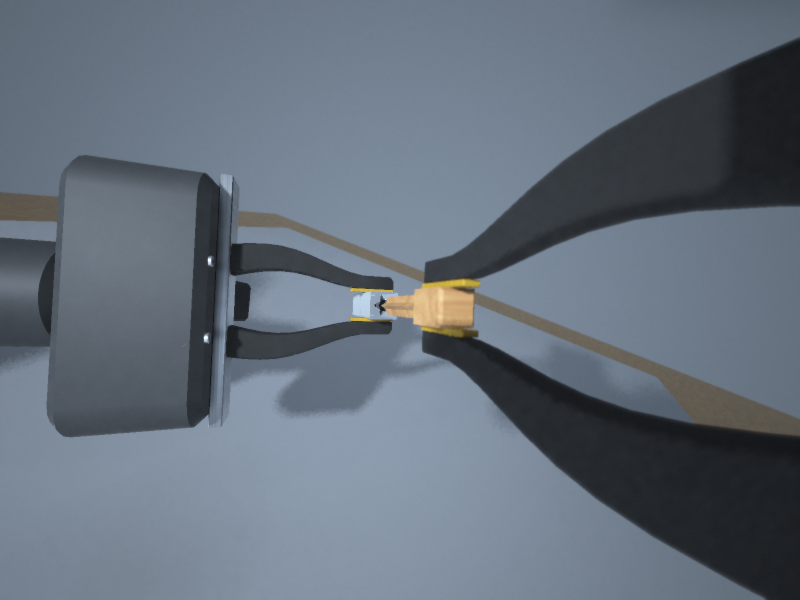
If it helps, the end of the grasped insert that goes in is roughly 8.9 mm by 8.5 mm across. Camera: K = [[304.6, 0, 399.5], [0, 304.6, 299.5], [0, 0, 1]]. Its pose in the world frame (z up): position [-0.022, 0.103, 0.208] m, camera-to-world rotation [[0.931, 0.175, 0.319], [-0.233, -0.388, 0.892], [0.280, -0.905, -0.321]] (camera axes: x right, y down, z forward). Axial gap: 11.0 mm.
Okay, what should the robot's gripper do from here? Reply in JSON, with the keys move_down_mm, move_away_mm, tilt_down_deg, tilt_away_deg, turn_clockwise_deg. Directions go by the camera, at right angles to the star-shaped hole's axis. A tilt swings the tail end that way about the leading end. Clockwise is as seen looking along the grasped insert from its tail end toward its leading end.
{"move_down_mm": 0.0, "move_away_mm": 0.2, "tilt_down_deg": 0, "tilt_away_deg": 0, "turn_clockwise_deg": 0}
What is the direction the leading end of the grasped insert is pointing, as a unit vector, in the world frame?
[0.00, 0.92, -0.40]
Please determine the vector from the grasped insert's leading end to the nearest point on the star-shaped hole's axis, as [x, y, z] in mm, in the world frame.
[0.2, 0.0, 0.1]
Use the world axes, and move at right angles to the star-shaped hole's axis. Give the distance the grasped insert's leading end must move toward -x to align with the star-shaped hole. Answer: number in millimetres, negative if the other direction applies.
-0.2
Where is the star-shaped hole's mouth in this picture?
(384, 305)
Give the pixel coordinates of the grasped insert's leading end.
(389, 305)
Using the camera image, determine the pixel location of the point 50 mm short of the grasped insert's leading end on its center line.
(432, 307)
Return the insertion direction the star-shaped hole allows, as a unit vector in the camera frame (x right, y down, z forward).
[-0.33, 0.01, 0.95]
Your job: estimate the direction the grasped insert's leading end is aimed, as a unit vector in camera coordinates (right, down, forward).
[-0.33, 0.01, 0.95]
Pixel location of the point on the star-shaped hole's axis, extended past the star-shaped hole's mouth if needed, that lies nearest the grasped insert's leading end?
(390, 305)
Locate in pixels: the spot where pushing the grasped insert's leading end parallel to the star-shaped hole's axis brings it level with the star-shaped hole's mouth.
(383, 305)
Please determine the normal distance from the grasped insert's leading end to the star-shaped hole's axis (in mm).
0.2 mm
